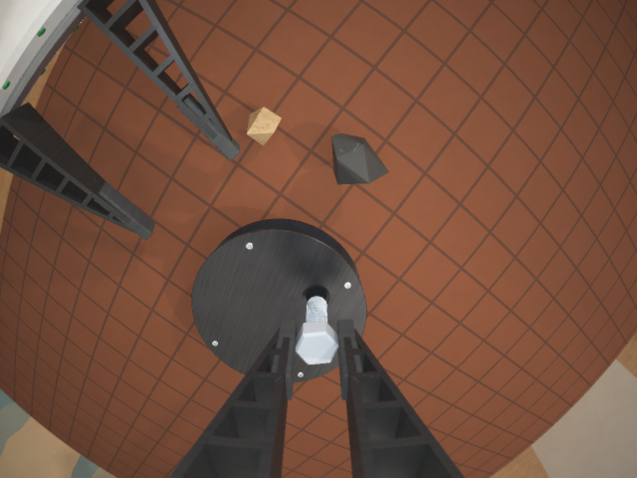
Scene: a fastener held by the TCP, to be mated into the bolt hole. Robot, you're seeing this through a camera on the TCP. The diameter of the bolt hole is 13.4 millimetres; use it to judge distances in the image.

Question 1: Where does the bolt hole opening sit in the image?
(316, 297)
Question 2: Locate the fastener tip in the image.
(316, 304)
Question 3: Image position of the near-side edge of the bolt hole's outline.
(316, 287)
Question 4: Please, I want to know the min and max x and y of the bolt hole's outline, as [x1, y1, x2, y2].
[305, 287, 326, 306]
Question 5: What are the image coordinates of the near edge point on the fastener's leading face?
(316, 296)
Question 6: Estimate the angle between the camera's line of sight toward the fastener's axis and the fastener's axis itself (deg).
28°
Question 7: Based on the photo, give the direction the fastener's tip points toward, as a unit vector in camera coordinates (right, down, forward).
[0.00, -0.28, 0.96]
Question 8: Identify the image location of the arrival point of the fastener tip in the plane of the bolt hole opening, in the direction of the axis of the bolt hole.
(316, 297)
